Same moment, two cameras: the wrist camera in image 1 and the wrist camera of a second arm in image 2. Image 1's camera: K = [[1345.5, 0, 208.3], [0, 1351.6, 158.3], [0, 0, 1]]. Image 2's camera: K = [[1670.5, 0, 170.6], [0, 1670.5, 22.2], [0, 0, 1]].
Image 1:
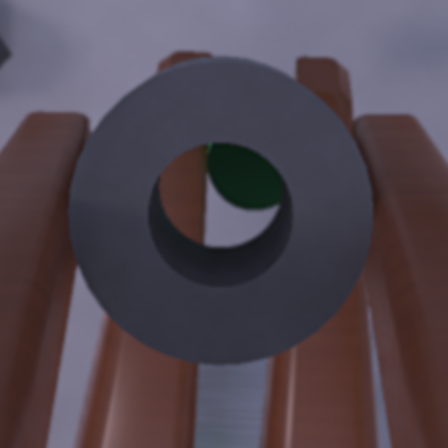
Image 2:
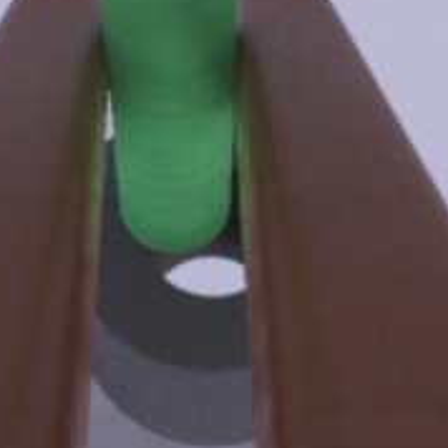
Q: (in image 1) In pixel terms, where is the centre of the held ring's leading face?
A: x=220, y=185

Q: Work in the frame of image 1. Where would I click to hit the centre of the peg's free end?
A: x=254, y=163

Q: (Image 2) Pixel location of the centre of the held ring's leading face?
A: x=213, y=228

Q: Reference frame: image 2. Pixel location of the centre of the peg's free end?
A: x=174, y=202

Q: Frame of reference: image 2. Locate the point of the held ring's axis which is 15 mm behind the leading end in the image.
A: x=211, y=295

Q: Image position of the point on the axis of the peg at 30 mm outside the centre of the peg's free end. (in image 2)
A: x=178, y=328

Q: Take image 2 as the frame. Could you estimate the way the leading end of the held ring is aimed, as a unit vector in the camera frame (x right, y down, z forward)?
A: [-0.01, -0.51, -0.86]

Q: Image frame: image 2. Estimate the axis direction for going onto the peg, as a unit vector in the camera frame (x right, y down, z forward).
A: [-0.01, -0.51, -0.86]

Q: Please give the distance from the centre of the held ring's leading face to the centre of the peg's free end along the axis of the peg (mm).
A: 1 mm

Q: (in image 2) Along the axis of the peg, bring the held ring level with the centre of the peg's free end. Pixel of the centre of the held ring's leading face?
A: x=213, y=226

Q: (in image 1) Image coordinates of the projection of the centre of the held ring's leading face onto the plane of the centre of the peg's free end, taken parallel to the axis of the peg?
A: x=220, y=184

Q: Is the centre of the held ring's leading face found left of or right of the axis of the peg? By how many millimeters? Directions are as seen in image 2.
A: Right, 3 mm

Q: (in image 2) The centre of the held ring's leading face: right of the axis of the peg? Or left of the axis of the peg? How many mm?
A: Right, 3 mm

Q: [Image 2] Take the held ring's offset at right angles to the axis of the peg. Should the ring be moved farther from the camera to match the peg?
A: Yes

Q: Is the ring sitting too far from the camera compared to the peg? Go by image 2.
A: No

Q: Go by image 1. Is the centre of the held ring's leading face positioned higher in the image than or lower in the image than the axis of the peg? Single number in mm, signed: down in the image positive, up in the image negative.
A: 2

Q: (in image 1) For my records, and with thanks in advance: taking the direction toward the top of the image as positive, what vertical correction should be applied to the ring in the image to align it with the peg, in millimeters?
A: +2 mm
